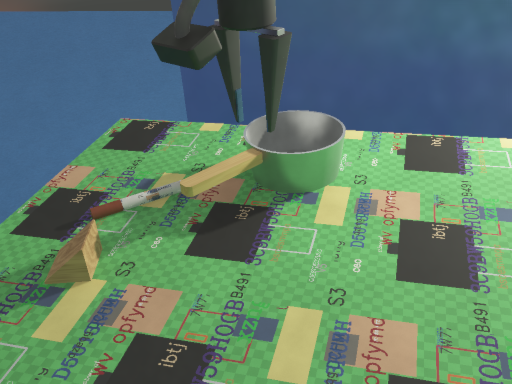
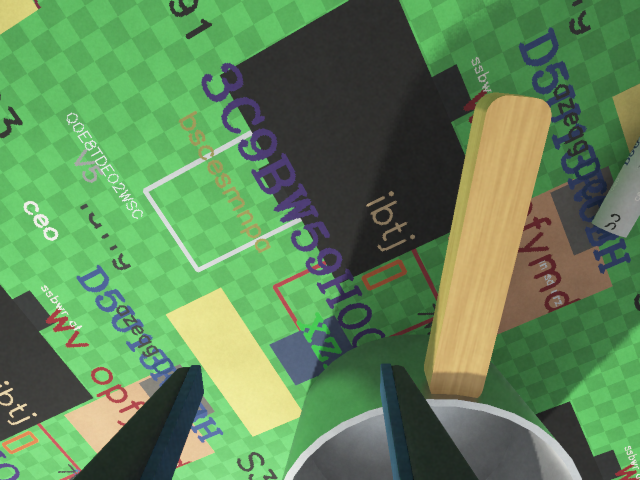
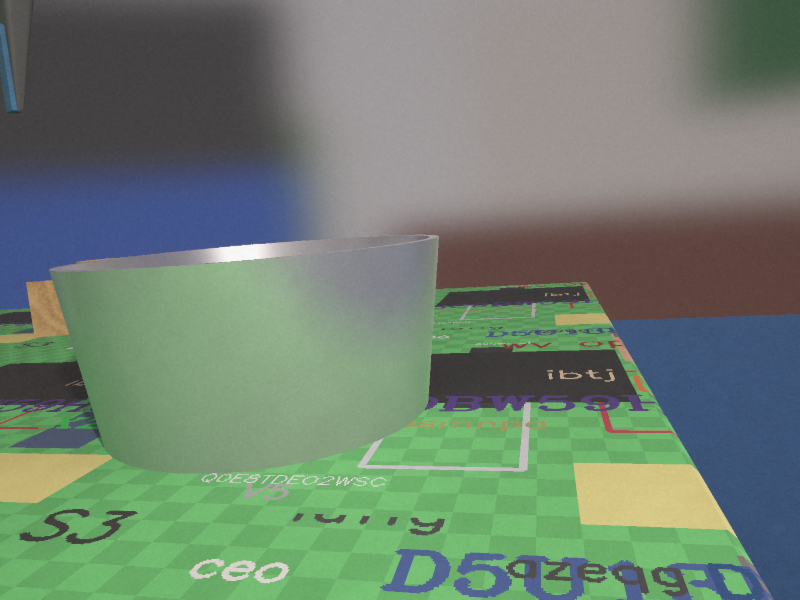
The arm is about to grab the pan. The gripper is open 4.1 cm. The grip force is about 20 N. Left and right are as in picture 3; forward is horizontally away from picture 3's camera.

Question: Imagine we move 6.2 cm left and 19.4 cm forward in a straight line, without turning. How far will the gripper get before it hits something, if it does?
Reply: All the way
